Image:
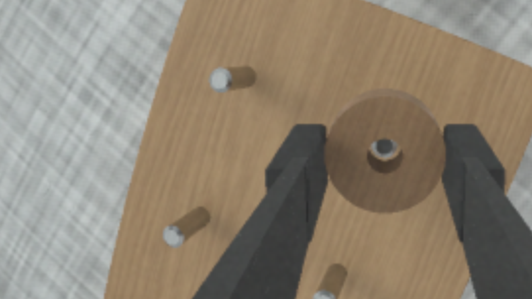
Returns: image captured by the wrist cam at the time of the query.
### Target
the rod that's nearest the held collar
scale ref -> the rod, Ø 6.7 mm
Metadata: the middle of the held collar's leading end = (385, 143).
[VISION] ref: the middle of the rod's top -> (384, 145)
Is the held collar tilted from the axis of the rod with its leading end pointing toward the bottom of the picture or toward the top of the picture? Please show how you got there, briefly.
Leading end at (385, 143)
10 mm back along its center line: (385, 154)
If it were straight, that would be at (381, 150)
The difference has a component of 4.2 px toward the bottom of the picture
At about 4.14 px/mm, that's 4.2 / 4.14 = 1.0 mm
Its tail end leans asin(1.0 / 10) = 6° that way, so its leading end points toward the top of the picture
Final answer: up
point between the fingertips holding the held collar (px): (385, 155)
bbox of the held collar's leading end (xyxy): [329, 88, 441, 197]
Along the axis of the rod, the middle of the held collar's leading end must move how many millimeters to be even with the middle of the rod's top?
Hard to tell from nearly end-on: roughly 0 to 14 mm. A look from the side would help.
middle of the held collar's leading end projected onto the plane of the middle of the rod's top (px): (385, 142)
